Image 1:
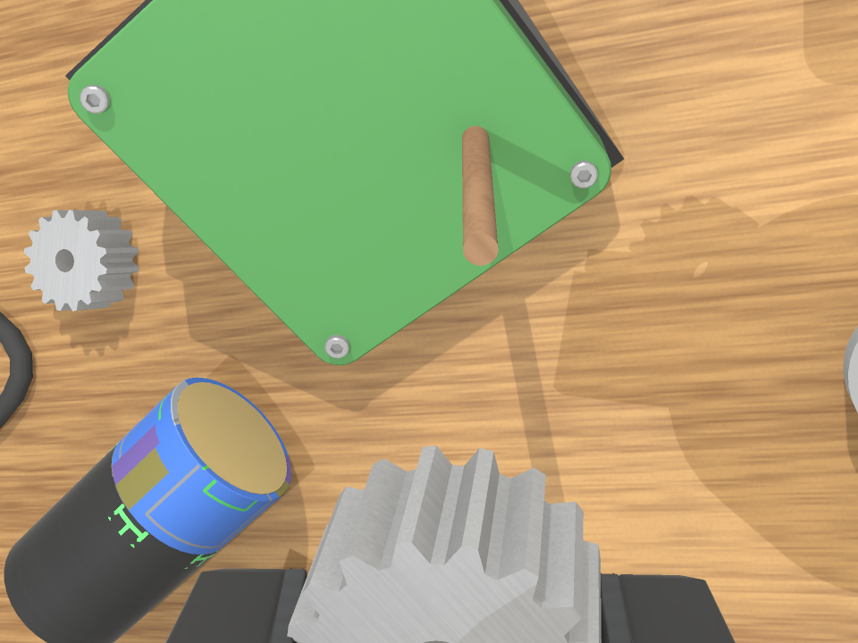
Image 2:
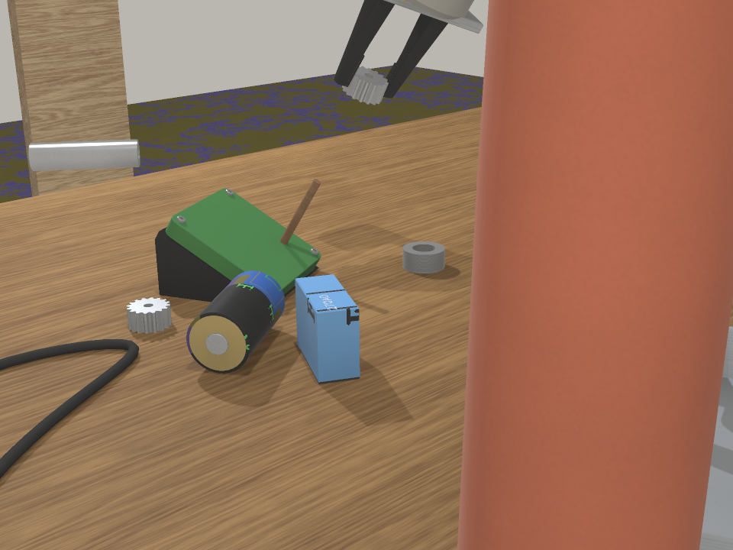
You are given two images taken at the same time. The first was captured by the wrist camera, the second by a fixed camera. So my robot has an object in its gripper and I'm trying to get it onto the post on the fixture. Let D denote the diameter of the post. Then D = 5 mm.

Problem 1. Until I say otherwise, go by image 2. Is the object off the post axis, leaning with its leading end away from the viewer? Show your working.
If it were straight, the object would be seen about 71° from end-on
It's seen about 69° from end-on
Its tail end leans 71 - 69 = 2° toward the viewer, so its leading end points away from the viewer
Answer: Yes

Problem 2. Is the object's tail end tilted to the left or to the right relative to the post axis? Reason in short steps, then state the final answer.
Leading end at x=361, y=94
10 mm back along its center line: x=367, y=78
If it were straight, that would be at x=369, y=79
The difference has a component of 2.2 px to the left
At about 1.77 px/mm, that's 2.2 / 1.77 = 1.2 mm
Its tail end leans asin(1.2 / 10) = 7° that way, so its leading end points to the right
Answer: Left

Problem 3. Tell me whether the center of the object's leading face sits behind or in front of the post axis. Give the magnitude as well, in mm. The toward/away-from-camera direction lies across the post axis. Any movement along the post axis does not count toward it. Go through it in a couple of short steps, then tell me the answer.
Image 2: leading end at x=361, y=94, post at x=317, y=181
Image 1: leading end at x=460, y=560, post at x=480, y=249
Let g be the gap along the axis, d the offset away from image 2's camera, and s the offset to the right in image 2
s ≈ -2.3 mm
In image 2 it looks 55.8 mm out along the axis: 0.91 g + 0.41 d = 55.8
In image 1 it looks 26.7 mm out along the axis: 0.43 g - 0.66 d + 0.62 s = 26.7
Solving: g = 62.2 mm, d = -2.1 mm
Answer: In front, 2.1 mm
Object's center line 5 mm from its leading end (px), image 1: x=453, y=601
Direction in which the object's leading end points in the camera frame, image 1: [0.15, -0.45, 0.88]
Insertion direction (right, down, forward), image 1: [0.03, -0.50, 0.87]
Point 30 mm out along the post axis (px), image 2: x=340, y=140
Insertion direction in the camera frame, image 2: [-0.47, 0.75, 0.46]
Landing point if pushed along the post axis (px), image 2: x=313, y=180
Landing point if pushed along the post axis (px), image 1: x=459, y=250

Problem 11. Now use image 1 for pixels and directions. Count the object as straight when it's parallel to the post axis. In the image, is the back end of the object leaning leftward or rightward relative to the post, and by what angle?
Leftward, 7°

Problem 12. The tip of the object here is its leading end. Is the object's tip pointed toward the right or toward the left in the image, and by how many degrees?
Toward the right, 7°
